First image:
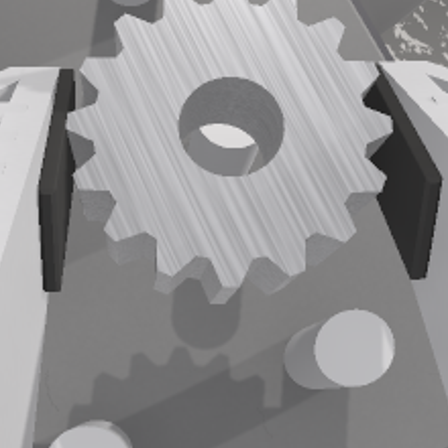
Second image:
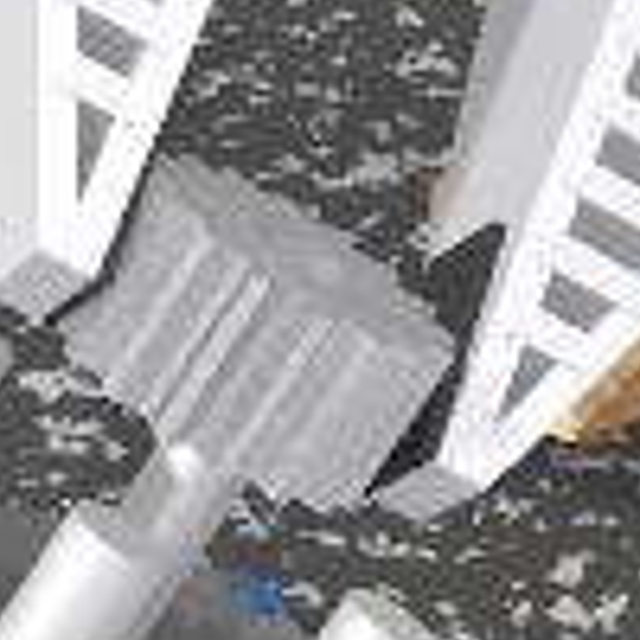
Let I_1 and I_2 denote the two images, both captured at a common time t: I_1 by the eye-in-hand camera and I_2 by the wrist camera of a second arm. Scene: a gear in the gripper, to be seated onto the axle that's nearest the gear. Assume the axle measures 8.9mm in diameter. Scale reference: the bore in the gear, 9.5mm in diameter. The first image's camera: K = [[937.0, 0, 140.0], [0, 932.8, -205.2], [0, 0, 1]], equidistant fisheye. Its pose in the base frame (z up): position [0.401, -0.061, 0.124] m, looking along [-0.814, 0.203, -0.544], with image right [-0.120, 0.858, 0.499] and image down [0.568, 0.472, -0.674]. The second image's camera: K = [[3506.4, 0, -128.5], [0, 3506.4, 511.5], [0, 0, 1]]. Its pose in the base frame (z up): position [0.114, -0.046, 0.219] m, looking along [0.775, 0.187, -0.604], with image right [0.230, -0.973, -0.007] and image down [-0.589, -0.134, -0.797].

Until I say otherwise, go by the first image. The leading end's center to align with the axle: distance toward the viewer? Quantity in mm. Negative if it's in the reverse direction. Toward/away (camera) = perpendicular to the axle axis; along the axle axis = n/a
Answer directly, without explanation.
-9.5
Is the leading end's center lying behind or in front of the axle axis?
In front
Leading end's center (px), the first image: [218, 166]
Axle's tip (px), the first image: [233, 112]
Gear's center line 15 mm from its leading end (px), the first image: [231, 126]
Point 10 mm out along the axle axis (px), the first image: [241, 85]
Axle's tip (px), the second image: [122, 534]
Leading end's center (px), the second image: [204, 406]
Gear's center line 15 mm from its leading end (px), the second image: [303, 256]
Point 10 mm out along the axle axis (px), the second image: [188, 434]
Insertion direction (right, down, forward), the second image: [-0.50, 0.79, 0.35]
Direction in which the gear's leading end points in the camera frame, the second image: [-0.50, 0.79, 0.35]
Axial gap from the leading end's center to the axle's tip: 9.9 mm
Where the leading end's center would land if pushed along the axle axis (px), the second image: [140, 502]
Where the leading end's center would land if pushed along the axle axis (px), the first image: [211, 187]
